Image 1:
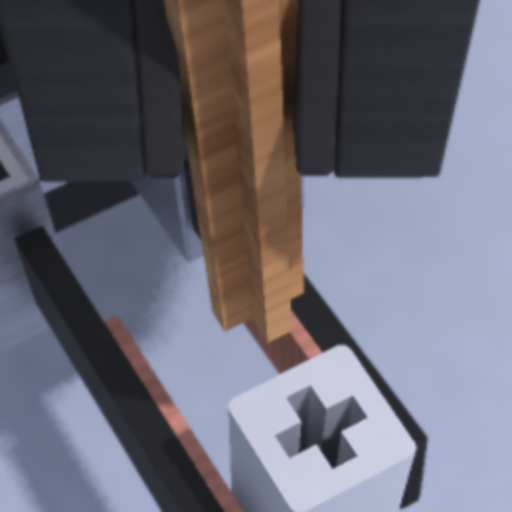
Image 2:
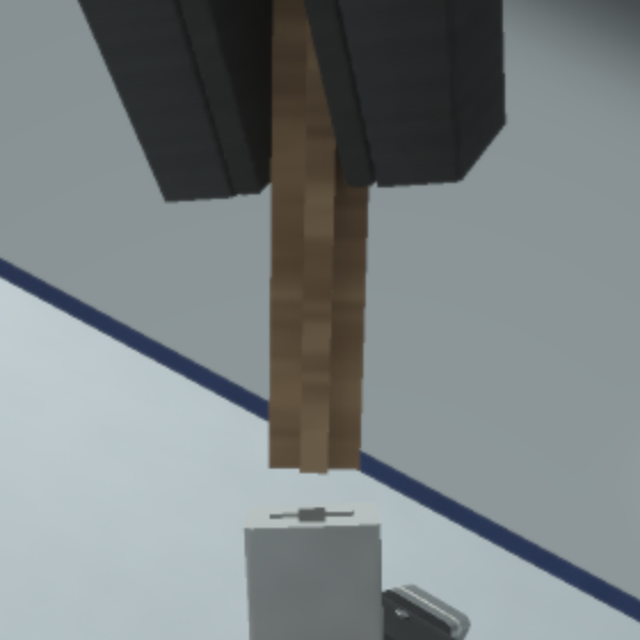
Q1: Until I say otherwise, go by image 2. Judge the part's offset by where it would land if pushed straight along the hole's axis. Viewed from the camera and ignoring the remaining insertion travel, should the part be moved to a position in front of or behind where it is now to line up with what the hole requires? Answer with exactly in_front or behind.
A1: behind
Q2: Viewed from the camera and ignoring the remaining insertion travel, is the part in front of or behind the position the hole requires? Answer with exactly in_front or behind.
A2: in_front
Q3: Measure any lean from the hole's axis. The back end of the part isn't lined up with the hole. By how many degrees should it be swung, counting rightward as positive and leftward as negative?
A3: -3°
